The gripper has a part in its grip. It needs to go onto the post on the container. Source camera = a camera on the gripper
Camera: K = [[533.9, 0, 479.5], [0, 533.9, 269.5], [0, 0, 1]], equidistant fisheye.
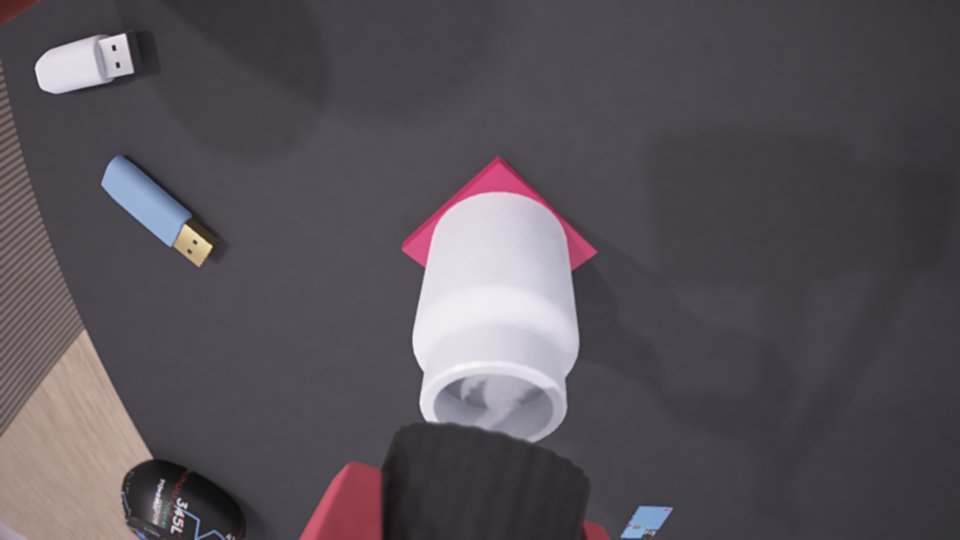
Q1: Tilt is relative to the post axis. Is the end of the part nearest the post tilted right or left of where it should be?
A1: right
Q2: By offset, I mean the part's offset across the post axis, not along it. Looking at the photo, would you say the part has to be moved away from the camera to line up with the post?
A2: Yes
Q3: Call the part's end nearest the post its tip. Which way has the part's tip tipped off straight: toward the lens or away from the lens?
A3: Toward the lens, by 11°.
